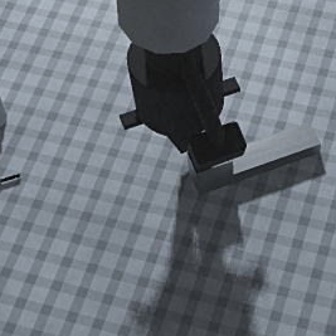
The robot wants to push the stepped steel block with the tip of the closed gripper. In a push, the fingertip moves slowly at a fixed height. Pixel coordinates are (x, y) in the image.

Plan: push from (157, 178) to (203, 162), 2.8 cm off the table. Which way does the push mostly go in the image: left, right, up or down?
right

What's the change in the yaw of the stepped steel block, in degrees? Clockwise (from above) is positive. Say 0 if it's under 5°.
0
